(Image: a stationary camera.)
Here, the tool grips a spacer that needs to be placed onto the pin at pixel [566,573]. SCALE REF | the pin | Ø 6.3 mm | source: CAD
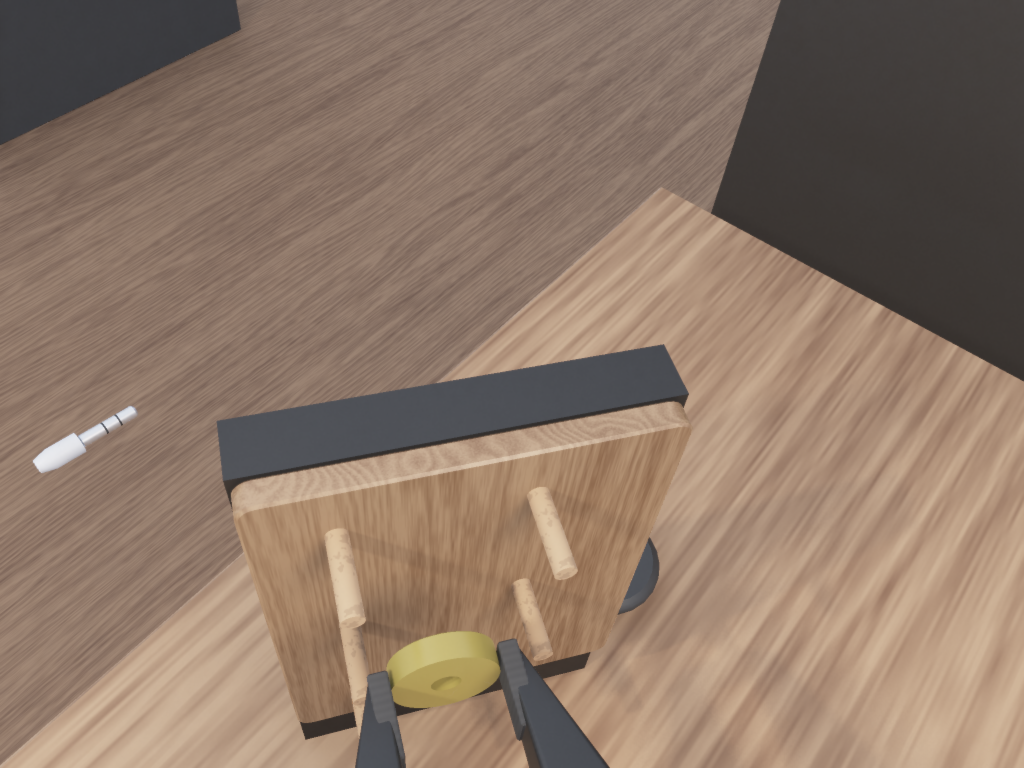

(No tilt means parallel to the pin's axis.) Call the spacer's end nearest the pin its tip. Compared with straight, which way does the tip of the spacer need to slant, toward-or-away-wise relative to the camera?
Toward the camera
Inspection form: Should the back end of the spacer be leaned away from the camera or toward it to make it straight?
The back end should be leaned 3.0° away from the camera.
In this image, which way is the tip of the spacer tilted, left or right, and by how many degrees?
Right, 1.7 degrees
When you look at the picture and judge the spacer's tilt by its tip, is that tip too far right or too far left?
The tip is too far right.
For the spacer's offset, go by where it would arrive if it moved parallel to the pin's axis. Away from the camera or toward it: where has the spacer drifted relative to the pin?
Away from it
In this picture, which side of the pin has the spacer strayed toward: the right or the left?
It has strayed toward the left.
